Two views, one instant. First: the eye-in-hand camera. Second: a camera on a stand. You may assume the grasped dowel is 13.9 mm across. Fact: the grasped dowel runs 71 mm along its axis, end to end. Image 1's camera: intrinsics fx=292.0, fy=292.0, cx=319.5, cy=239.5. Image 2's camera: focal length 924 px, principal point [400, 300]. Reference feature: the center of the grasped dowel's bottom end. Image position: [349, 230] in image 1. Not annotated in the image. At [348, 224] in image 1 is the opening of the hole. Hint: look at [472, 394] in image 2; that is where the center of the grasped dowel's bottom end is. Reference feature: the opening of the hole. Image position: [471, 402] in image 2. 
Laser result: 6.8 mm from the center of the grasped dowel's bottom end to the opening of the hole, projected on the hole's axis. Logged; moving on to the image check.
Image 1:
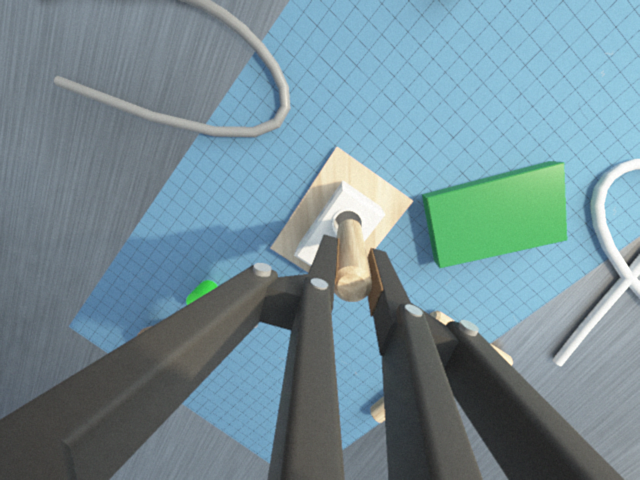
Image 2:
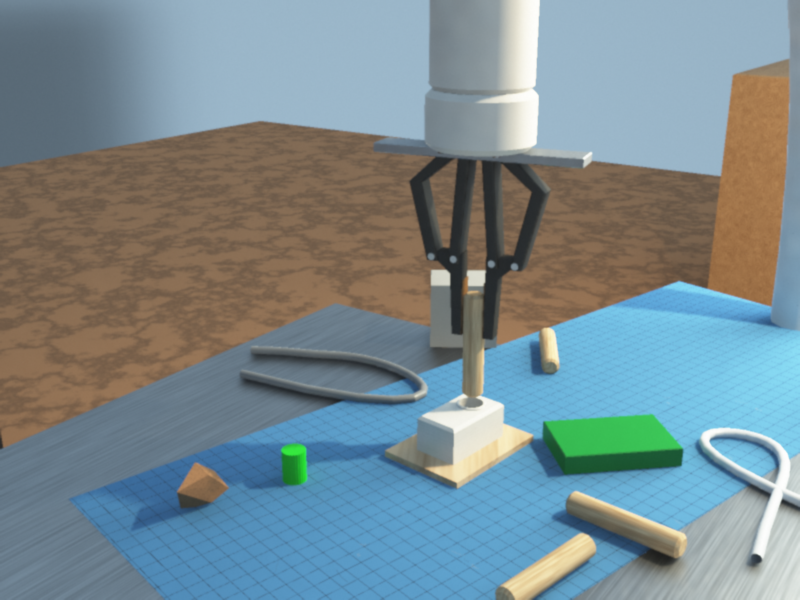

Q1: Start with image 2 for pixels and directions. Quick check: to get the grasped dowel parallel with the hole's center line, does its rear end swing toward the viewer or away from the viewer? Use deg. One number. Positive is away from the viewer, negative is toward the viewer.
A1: -1
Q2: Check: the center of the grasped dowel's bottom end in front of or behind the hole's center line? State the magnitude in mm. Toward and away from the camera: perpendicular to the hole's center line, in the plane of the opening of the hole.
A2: in front, 1.7 mm
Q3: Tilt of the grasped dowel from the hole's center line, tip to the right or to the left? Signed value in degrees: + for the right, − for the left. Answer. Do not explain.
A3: 0
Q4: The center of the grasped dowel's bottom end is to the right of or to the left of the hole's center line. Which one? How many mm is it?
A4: right, 0.7 mm
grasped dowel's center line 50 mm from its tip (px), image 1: [350, 263]
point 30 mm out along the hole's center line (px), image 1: [348, 240]
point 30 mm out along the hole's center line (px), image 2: [472, 361]
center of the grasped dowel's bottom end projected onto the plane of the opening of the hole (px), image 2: [472, 403]
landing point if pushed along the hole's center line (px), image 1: [349, 227]
